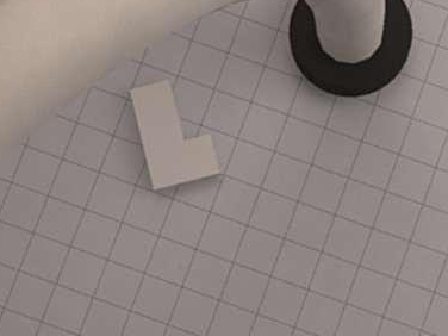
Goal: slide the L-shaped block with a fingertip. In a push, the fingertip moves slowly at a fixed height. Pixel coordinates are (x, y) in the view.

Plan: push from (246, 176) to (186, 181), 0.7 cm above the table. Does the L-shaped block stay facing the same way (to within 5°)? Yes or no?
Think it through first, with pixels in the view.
In the view, it goes mostly left.
The center of mass is at (170, 140).
The push's line passes below the center of mass.
Pushing left, below the center of mass, turns it clockwise.
Answer: No
